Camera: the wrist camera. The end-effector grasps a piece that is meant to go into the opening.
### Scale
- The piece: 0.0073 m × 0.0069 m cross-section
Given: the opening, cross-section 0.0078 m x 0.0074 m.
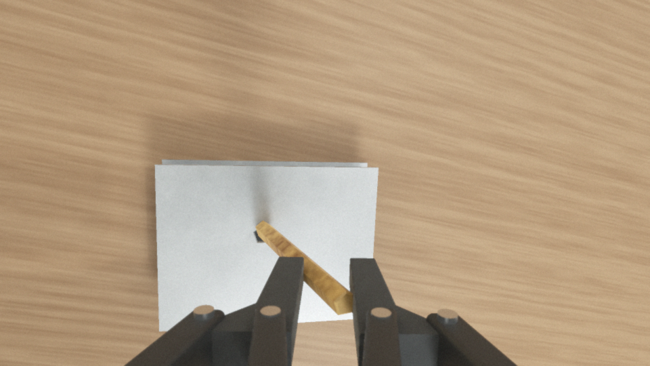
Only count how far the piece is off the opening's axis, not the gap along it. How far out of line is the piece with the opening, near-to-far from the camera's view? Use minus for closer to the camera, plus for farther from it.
-3.3 mm
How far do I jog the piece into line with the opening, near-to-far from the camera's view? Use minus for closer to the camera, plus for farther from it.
+3.3 mm
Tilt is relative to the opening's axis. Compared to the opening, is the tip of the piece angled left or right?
Left.
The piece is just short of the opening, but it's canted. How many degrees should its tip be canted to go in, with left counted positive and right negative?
-12°
